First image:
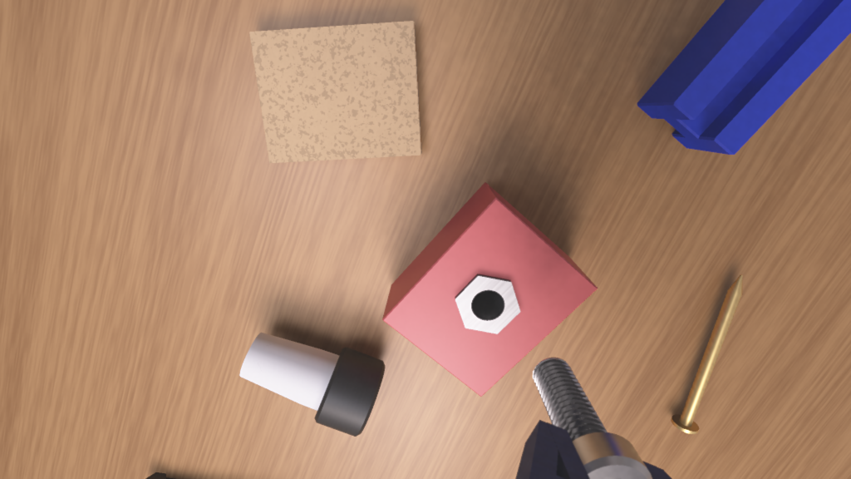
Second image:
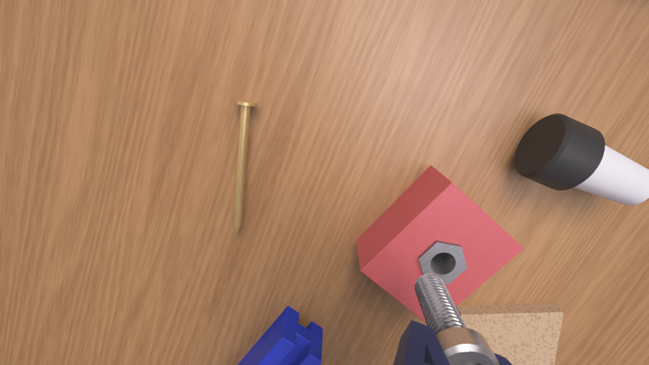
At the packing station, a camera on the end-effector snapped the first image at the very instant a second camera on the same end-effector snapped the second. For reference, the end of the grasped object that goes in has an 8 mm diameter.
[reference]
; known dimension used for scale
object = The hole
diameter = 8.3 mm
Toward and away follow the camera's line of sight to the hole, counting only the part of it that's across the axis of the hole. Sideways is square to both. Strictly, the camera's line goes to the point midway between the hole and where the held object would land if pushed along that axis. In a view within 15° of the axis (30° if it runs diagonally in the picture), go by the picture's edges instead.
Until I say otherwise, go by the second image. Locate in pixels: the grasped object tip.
(428, 285)

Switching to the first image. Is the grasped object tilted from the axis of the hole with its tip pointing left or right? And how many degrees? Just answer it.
left, 2 degrees

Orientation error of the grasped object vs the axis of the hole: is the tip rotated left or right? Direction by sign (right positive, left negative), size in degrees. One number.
-2

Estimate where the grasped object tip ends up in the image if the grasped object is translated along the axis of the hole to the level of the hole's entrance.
(530, 325)

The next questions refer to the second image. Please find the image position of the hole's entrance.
(443, 263)

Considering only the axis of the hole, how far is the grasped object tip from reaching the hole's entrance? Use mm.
20.7 mm

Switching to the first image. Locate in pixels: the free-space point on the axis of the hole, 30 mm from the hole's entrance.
(506, 376)

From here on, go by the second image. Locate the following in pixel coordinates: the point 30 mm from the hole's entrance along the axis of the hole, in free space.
(481, 326)

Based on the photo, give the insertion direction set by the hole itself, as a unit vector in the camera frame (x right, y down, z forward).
[0.03, -0.29, 0.96]

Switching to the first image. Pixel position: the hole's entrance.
(487, 305)

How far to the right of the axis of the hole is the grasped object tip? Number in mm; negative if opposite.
8.3

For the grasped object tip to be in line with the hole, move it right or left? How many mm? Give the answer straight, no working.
left, 8.3 mm

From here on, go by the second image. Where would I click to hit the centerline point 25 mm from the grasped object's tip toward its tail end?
(459, 357)

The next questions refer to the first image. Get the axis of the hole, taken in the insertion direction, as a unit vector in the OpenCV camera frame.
[0.03, -0.29, 0.96]

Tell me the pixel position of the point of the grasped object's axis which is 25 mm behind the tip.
(599, 471)

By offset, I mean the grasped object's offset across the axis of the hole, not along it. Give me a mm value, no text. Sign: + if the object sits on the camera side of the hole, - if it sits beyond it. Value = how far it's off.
-8.7

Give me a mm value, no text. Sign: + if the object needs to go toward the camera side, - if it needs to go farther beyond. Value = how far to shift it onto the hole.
8.7

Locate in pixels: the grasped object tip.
(551, 373)

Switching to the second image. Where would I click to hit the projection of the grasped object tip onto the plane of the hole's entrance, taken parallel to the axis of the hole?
(411, 249)

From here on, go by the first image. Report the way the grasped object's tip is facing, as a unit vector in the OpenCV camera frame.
[-0.01, -0.30, 0.95]
